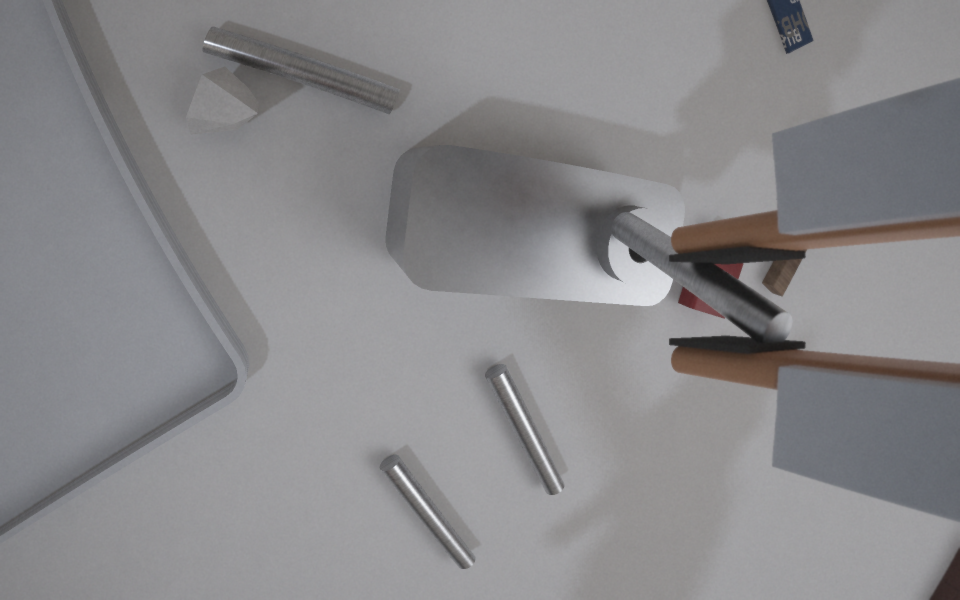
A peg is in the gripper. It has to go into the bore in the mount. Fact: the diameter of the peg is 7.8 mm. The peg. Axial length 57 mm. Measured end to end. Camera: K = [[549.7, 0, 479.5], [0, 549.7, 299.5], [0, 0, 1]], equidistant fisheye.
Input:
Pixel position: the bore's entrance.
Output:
[642, 247]

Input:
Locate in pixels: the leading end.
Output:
[624, 226]

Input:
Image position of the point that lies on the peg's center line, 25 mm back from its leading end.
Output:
[681, 263]

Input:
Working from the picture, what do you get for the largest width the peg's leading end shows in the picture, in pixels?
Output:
30

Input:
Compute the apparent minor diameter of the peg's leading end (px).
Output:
24

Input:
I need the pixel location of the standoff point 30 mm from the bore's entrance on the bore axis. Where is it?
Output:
[714, 270]

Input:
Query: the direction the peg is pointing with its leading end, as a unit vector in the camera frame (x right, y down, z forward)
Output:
[-0.30, -0.44, 0.85]

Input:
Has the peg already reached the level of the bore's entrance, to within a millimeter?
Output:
Yes

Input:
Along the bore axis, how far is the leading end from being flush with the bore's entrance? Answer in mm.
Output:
0.9 mm

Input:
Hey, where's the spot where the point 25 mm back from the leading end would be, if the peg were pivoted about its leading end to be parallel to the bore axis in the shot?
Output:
[683, 241]

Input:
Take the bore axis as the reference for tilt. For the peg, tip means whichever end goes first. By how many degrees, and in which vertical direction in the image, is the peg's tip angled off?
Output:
11° up

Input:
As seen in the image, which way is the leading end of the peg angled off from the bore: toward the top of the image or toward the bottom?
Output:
top

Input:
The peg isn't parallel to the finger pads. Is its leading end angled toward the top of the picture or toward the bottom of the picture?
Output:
Up

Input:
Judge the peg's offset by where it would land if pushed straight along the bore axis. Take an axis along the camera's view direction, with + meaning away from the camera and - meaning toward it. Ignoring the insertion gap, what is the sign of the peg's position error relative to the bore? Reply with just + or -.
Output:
-

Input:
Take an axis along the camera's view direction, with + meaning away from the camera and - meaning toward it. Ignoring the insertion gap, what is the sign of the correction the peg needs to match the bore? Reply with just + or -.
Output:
+

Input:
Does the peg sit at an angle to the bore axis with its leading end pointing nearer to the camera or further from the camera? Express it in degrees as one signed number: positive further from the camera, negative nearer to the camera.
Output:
-3
